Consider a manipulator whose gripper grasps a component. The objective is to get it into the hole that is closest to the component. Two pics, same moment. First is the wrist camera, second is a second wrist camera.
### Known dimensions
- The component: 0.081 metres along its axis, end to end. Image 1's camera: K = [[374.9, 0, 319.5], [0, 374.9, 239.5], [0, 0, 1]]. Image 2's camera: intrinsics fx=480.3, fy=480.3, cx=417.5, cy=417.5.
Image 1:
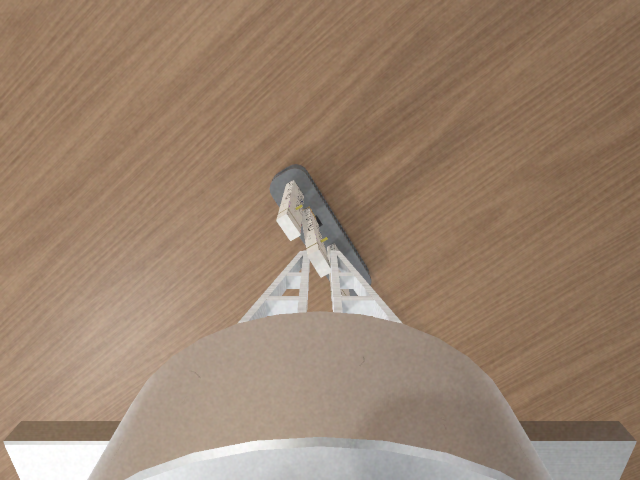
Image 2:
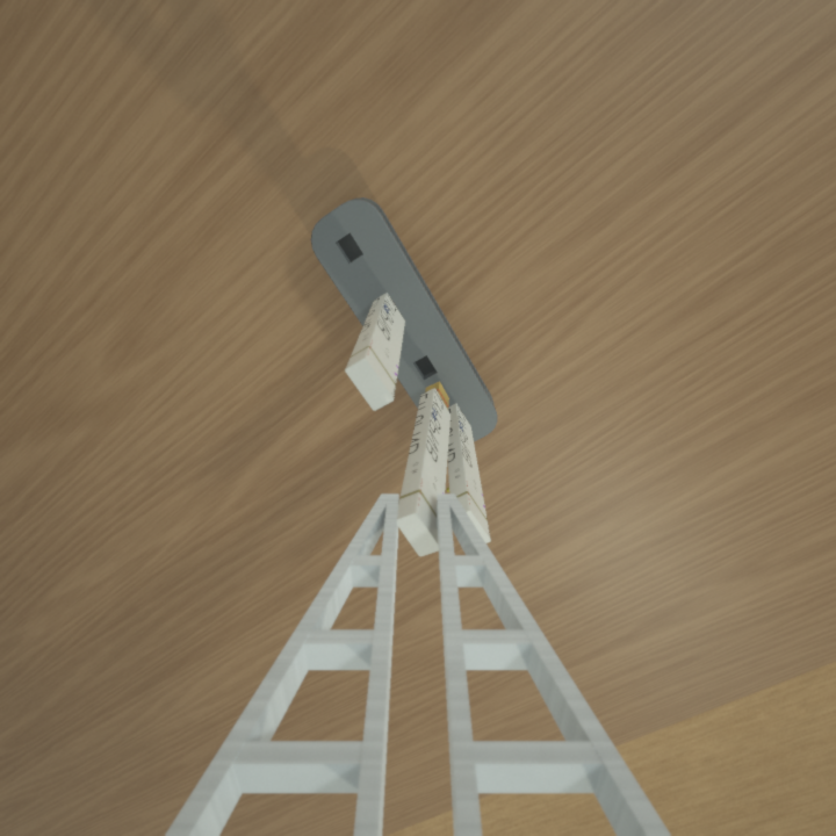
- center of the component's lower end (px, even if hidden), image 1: (308, 213)
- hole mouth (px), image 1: (315, 222)
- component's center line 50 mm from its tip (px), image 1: (314, 239)
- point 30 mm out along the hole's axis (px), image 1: (316, 238)
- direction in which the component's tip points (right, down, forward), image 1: [-0.09, -0.35, 0.93]
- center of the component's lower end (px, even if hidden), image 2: (437, 392)
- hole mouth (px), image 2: (425, 367)
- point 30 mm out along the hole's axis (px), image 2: (425, 399)
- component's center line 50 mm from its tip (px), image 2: (427, 463)
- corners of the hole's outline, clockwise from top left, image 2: (412, 363), (426, 355), (437, 372), (423, 380)
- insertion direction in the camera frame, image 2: [0.02, -0.45, 0.89]
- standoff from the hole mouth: 5 mm
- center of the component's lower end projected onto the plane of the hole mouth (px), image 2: (437, 387)
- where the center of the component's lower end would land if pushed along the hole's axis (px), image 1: (308, 210)
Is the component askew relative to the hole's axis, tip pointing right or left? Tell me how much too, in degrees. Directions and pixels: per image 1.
left, 4°
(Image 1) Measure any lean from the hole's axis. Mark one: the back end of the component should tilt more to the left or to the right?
left
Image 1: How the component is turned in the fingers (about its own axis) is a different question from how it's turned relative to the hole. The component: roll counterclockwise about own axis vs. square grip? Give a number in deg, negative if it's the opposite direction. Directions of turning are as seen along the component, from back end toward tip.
29
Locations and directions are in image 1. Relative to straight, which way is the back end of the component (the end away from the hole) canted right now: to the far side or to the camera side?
Camera side
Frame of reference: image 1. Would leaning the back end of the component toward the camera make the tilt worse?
Yes
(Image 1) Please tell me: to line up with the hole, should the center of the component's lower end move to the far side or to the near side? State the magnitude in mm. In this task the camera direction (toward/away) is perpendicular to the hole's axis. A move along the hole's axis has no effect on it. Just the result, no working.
far side, 8 mm
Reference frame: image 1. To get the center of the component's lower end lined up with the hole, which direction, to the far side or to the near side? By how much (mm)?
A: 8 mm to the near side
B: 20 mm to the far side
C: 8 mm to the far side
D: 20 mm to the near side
C
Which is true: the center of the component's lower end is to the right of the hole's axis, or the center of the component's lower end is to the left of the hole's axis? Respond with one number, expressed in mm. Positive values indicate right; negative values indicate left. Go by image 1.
-5
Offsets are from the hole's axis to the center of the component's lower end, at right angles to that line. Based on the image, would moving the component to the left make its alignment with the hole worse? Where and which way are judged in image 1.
Yes
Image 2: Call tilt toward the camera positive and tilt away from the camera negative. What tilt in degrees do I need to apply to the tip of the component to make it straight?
-2°
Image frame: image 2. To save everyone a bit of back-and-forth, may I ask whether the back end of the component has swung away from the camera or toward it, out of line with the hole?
Away
